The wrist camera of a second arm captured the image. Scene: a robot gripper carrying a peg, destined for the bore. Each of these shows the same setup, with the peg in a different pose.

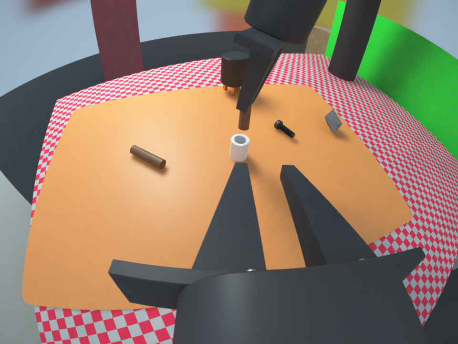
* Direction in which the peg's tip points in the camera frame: [-0.05, 0.73, 0.68]

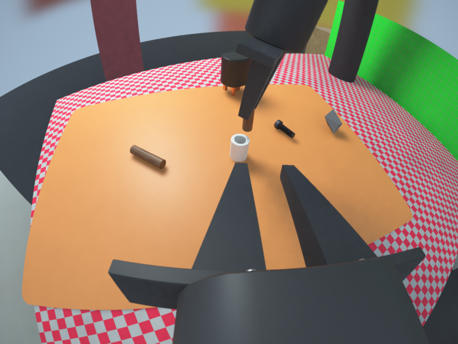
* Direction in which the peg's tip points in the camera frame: [0.00, 0.51, 0.86]

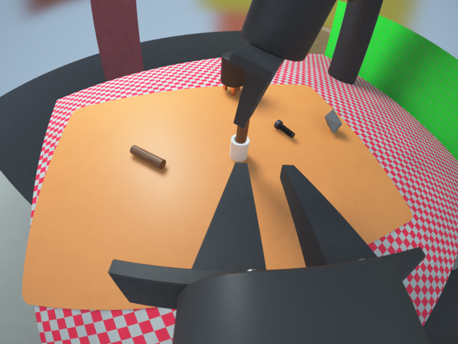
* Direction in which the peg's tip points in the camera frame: [-0.06, 0.64, 0.76]
